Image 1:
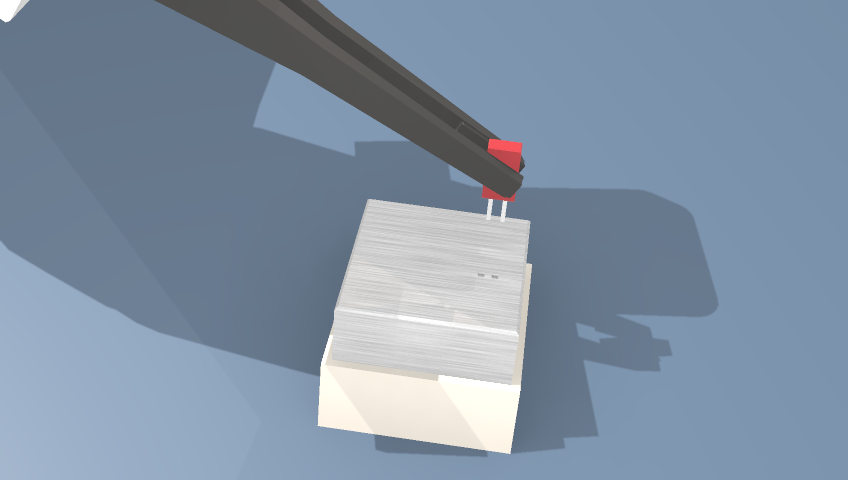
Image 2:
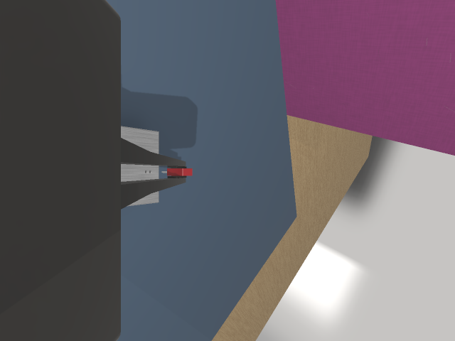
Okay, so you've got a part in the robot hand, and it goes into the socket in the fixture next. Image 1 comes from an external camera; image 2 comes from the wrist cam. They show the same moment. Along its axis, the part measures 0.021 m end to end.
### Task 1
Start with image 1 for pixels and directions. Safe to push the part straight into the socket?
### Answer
Yes. It's lined up and straight, so guide it straight in.

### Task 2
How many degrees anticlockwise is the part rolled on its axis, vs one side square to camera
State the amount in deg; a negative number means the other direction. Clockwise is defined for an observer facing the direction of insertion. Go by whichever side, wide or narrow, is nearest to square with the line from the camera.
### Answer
0
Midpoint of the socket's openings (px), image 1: (488, 275)
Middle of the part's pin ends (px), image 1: (495, 219)
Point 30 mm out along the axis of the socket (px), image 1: (501, 175)
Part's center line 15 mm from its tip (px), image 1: (502, 167)
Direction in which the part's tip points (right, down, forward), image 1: [-0.08, 0.82, 0.57]
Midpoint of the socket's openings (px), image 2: (148, 171)
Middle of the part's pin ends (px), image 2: (164, 171)
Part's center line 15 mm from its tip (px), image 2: (180, 172)
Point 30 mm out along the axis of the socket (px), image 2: (178, 171)
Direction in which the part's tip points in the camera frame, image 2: [-0.79, 0.00, 0.61]
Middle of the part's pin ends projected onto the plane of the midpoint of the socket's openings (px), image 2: (148, 171)
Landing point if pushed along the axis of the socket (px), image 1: (487, 275)

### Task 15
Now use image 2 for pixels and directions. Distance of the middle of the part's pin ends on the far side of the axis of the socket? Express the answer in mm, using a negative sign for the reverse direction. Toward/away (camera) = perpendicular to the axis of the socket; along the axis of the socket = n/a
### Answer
0.0
